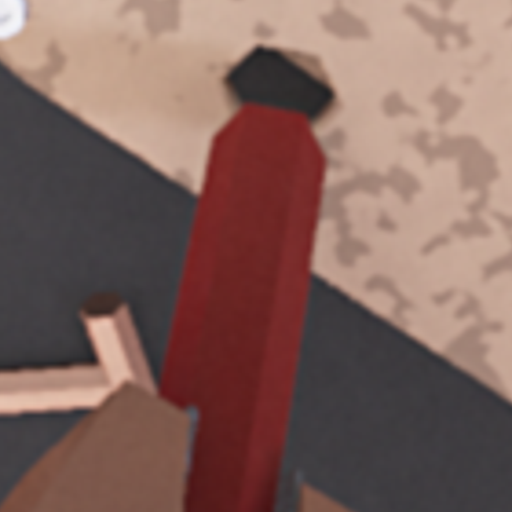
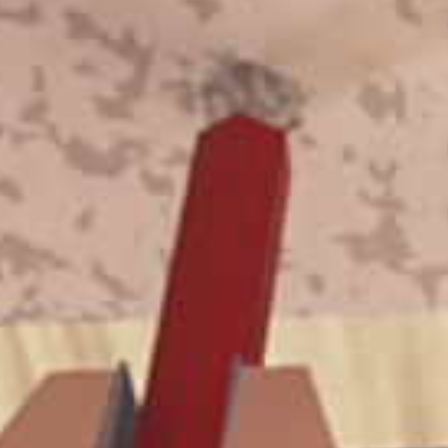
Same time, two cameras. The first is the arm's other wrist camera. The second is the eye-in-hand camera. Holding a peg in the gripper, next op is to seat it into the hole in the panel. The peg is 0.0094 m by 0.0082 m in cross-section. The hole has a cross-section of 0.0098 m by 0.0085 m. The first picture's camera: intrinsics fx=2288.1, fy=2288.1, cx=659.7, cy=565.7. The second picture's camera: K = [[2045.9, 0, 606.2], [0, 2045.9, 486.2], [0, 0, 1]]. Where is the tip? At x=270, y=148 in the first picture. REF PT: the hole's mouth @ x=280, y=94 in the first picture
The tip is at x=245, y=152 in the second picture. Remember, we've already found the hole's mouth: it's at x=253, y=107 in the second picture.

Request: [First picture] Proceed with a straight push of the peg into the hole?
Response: Yes. It's lined up and straight, so push it straight in.
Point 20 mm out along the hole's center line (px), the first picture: x=251, y=250
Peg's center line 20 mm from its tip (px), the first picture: x=240, y=313
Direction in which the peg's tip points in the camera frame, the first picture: [0.00, -0.74, 0.67]
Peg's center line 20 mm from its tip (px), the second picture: x=220, y=292
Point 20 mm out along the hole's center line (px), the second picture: x=229, y=239
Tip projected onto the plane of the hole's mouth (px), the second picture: x=253, y=106
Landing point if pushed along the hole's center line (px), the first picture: x=279, y=94
